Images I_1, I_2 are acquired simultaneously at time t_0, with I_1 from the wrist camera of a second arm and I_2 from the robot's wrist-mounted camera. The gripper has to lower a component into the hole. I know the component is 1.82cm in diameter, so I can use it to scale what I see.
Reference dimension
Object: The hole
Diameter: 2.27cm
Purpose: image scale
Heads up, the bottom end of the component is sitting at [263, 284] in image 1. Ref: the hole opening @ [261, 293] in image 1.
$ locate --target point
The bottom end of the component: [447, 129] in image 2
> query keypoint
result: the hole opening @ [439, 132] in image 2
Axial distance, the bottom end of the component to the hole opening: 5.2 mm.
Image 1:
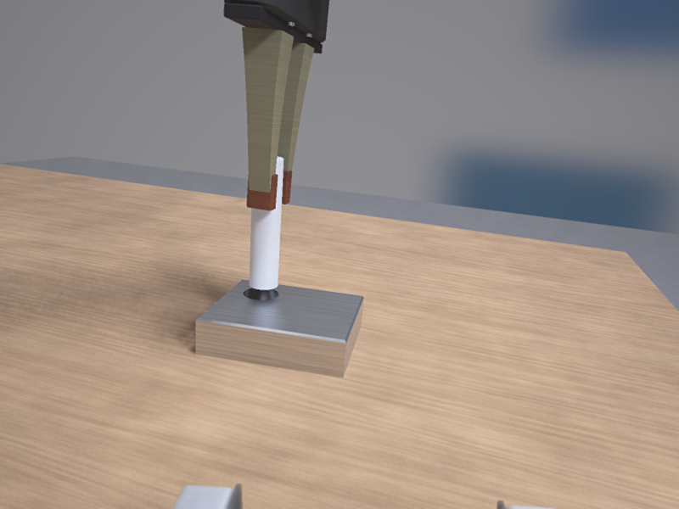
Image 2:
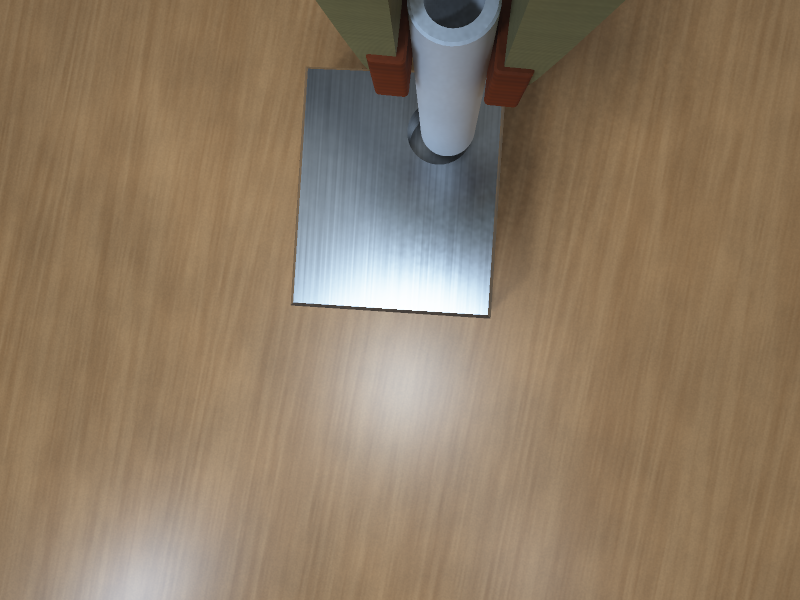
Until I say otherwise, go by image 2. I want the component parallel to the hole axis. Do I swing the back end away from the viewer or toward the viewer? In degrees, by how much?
0°
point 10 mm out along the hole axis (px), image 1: [261, 278]
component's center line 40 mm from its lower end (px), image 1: [265, 223]
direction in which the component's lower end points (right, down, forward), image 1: [-0.08, 0.96, 0.28]
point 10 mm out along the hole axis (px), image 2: [439, 122]
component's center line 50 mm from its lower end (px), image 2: [450, 66]
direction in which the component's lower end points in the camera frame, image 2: [0.06, 0.00, 1.00]
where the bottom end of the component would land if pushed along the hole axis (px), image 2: [447, 133]
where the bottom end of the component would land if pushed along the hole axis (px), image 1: [263, 292]
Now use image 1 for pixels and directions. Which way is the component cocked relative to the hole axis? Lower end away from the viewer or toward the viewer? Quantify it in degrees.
0°
